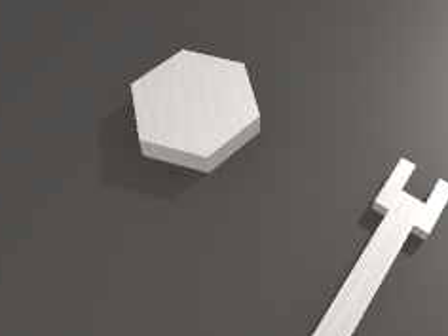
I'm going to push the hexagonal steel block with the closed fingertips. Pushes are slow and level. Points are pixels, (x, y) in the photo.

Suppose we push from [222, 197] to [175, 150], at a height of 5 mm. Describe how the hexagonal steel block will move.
It slides, and turns clockwise by about 20° (seen from above).
